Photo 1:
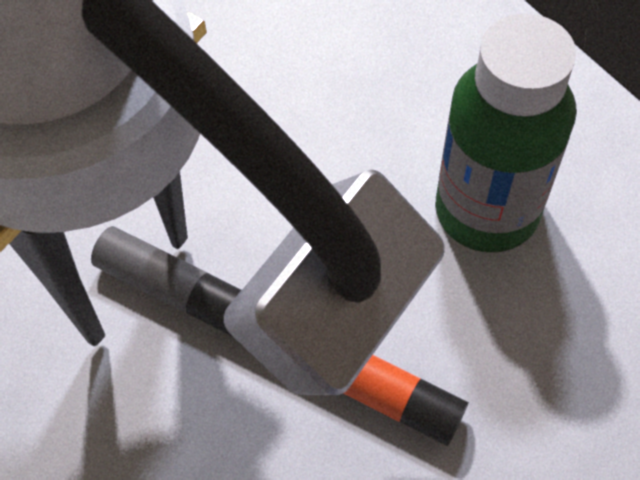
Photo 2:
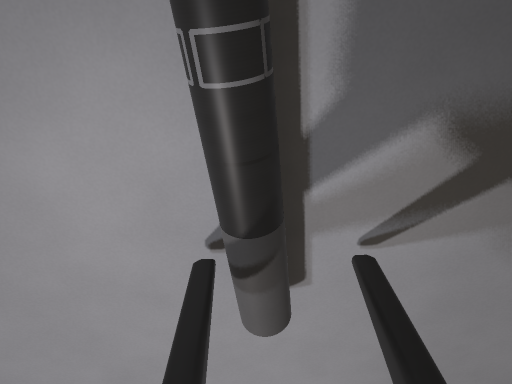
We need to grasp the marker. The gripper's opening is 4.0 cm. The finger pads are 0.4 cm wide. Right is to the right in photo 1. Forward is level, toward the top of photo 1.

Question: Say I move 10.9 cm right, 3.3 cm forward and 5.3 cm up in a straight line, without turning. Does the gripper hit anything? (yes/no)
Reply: yes
